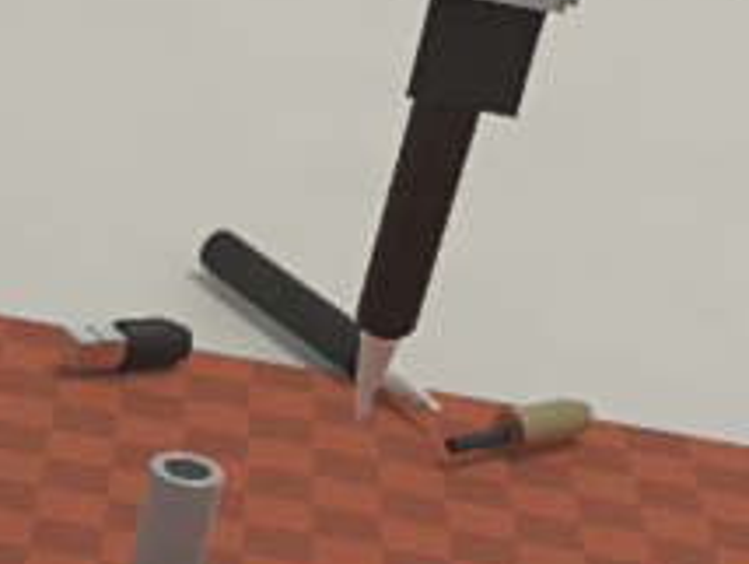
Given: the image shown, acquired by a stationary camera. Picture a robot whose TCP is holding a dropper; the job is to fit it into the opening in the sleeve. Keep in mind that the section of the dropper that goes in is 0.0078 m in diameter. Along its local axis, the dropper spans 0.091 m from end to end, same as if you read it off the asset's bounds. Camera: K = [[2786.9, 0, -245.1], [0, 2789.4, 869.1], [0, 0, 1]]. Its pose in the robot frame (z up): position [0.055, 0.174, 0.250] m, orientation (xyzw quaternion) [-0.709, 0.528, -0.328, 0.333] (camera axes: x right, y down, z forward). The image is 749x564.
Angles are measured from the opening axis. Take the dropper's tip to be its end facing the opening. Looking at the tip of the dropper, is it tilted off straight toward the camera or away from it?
Away
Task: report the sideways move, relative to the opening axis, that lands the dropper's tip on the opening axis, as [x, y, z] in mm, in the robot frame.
[-13.8, 27.6, 0.0]
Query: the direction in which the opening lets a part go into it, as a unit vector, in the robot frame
[0.00, 0.00, -1.00]
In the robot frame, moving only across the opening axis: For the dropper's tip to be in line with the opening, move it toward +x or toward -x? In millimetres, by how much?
-x, 14 mm
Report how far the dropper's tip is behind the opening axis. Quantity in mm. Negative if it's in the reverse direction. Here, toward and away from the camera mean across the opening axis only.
14
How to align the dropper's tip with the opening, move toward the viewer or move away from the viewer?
Toward
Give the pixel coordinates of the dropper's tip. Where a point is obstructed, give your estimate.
[357, 419]
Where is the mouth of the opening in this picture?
[187, 469]
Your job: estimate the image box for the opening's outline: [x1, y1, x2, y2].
[163, 458, 211, 480]
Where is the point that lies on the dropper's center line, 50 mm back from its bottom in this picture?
[414, 221]
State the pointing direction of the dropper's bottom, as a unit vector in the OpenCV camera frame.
[0.00, 0.51, 0.86]
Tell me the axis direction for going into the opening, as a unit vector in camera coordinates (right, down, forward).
[-0.11, 0.82, 0.56]
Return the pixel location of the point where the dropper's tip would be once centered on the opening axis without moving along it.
[198, 419]
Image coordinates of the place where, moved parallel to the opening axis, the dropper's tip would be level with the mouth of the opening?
[344, 468]
